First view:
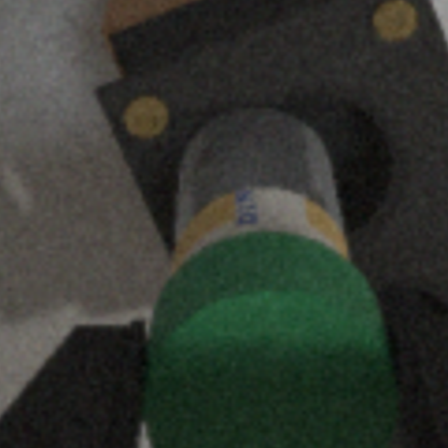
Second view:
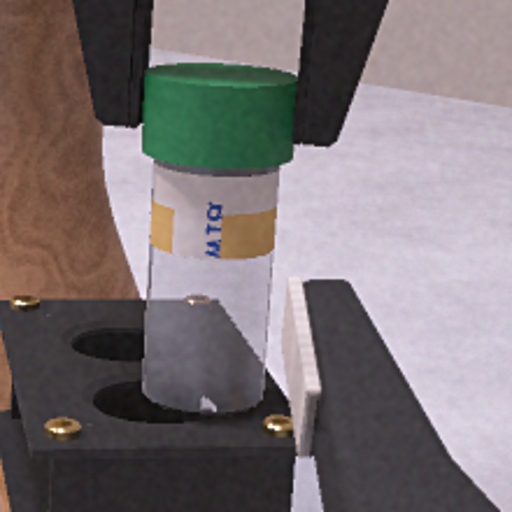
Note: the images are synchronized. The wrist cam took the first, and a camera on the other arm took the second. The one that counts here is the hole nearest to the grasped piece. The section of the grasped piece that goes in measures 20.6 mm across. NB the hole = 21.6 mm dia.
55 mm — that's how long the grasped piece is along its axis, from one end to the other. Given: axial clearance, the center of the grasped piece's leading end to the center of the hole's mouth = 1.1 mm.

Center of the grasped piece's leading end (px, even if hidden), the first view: [255, 176]
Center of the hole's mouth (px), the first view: [314, 172]
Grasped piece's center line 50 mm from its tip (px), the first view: [268, 378]
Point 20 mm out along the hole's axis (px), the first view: [326, 237]
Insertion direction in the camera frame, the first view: [-0.03, -0.22, 0.97]
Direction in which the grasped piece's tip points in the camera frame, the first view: [-0.03, -0.22, 0.97]
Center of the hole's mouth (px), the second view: [155, 396]
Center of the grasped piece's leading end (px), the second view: [202, 396]
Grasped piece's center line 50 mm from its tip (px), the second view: [220, 105]
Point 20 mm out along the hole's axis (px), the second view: [160, 285]
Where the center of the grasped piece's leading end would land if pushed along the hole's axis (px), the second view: [201, 402]
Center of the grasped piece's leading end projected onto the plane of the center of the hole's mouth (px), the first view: [255, 173]
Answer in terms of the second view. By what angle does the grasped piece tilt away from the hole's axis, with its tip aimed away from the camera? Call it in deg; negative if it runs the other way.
0
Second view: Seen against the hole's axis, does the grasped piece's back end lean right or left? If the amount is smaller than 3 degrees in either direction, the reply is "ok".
ok
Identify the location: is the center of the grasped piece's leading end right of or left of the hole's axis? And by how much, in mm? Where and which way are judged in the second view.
Right, 8.1 mm
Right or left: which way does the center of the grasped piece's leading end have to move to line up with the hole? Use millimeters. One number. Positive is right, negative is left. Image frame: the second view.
-8.1
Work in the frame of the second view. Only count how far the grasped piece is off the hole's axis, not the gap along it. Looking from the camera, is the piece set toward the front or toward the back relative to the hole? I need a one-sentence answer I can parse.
It is set toward the front.
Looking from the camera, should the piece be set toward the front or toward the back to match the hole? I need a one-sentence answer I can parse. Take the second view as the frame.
It should be set toward the back.
